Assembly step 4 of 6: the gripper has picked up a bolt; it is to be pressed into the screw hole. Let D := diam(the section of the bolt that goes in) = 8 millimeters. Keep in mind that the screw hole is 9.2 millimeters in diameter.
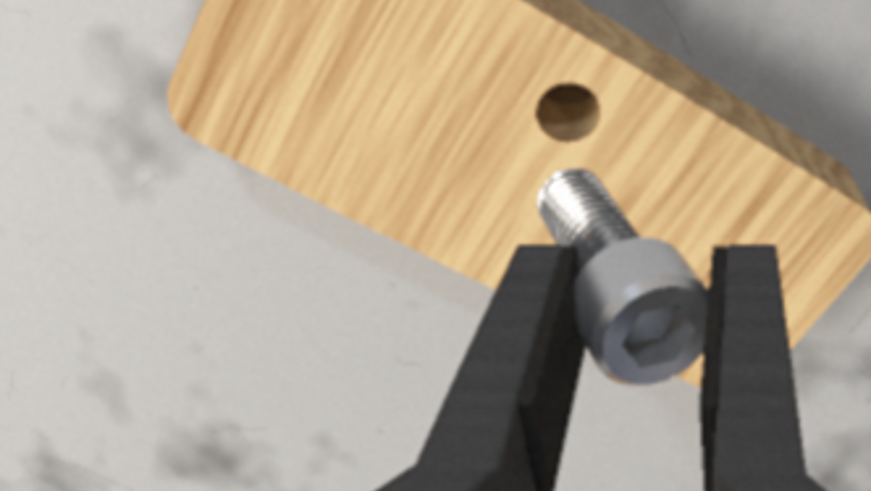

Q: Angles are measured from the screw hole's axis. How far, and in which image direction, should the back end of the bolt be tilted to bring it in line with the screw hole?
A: 16.6° to the left
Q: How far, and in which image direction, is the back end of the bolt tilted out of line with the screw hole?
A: 16.6° to the right
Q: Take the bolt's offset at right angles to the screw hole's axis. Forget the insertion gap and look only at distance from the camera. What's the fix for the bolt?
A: Move it away from the camera.
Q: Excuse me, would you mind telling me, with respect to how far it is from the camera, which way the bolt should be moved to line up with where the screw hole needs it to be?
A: Farther from the camera
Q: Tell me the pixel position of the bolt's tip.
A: x=570, y=197
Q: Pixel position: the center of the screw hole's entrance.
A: x=568, y=112
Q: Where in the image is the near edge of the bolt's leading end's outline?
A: x=570, y=167
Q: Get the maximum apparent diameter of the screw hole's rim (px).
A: 66 px
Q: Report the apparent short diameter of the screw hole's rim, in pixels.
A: 60 px
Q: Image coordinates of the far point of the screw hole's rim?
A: x=568, y=142
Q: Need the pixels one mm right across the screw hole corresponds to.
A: 7.2
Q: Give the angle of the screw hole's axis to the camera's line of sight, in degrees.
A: 23.3°
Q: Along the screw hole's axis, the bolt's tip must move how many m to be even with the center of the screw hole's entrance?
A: 0.0306 m
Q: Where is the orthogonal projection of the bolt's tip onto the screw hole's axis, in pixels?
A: x=568, y=220
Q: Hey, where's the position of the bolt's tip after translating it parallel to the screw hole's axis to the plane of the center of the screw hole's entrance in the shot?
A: x=569, y=93
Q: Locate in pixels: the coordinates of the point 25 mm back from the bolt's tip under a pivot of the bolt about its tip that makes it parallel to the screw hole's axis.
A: x=572, y=328
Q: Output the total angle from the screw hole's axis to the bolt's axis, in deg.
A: 16.6°
